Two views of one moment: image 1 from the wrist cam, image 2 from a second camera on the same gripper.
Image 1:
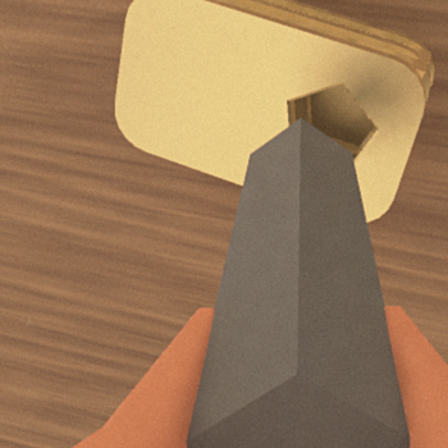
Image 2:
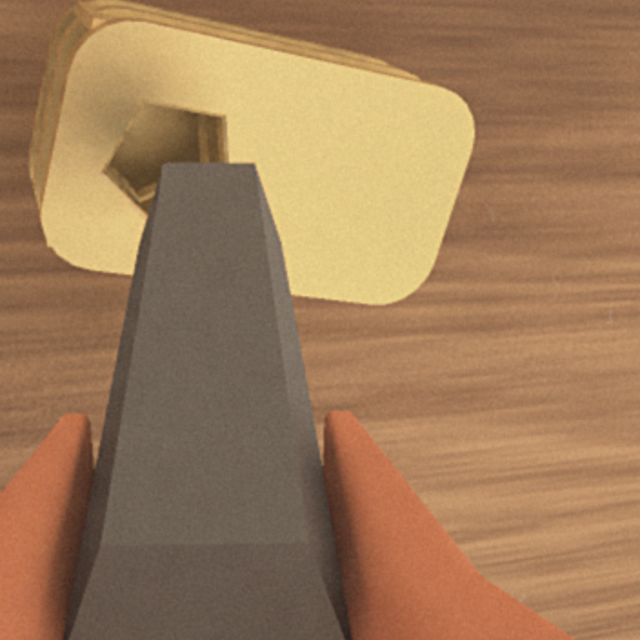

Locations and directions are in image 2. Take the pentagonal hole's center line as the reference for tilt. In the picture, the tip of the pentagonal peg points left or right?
right
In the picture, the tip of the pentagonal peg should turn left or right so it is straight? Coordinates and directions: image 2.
left
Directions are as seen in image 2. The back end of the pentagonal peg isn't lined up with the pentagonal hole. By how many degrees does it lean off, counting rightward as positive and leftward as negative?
-14.9°
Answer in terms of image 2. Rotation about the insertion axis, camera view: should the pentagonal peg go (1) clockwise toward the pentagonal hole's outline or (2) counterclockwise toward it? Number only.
1
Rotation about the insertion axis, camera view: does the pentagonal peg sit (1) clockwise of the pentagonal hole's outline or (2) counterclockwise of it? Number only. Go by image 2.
2
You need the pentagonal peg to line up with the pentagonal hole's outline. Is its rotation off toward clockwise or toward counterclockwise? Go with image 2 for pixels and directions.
It's off toward counterclockwise.
